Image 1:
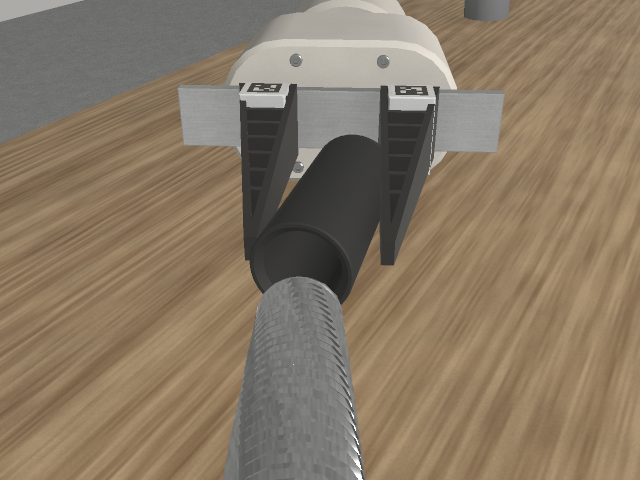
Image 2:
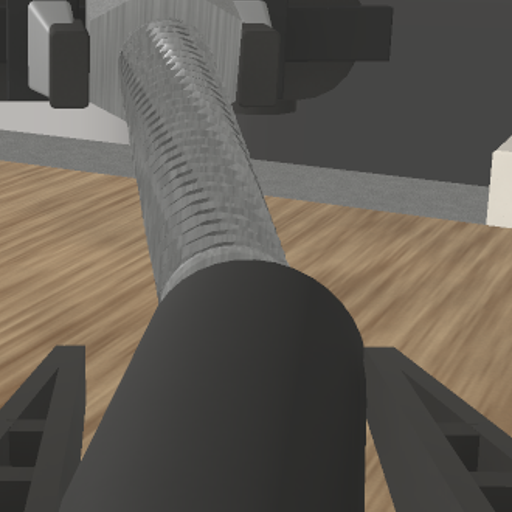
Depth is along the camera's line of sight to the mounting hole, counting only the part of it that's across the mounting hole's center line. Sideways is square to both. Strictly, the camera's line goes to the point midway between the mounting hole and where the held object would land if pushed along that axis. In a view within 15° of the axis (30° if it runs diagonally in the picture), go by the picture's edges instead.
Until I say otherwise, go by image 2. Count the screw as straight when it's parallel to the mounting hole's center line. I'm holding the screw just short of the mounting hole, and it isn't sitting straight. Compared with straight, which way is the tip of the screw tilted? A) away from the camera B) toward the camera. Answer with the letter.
A
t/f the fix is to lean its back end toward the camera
false
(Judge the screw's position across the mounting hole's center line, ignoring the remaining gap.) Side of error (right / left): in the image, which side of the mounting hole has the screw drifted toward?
Left
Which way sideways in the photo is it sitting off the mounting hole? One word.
left
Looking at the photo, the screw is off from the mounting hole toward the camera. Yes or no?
No
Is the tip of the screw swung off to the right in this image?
Yes.
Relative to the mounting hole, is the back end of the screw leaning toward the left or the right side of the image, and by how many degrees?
Toward the left side, 18 degrees
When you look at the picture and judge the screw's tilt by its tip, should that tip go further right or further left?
The tip should go further left.
